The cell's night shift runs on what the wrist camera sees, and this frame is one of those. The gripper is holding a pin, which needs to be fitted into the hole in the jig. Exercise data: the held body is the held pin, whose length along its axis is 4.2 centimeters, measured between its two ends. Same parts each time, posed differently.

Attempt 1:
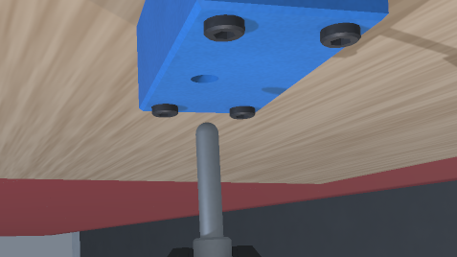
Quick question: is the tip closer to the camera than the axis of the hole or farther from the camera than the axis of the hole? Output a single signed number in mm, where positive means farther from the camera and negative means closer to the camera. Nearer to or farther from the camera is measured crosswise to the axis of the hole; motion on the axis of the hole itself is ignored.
-1.1

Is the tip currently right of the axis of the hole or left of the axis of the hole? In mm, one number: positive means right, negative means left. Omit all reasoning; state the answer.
0.1

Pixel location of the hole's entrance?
x=204, y=78

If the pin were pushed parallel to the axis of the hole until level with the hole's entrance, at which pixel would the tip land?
x=205, y=77

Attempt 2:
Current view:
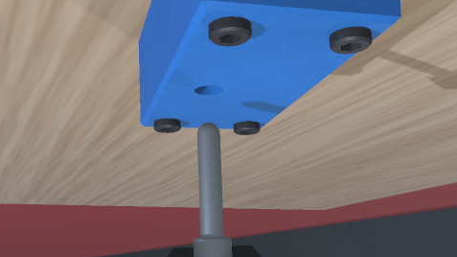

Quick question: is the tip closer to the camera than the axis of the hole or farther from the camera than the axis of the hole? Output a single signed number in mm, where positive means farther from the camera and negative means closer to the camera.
3.1

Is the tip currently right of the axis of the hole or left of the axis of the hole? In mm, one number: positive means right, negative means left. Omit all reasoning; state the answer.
-0.3

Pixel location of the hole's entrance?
x=208, y=90

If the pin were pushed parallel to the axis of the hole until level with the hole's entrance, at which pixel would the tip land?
x=207, y=95
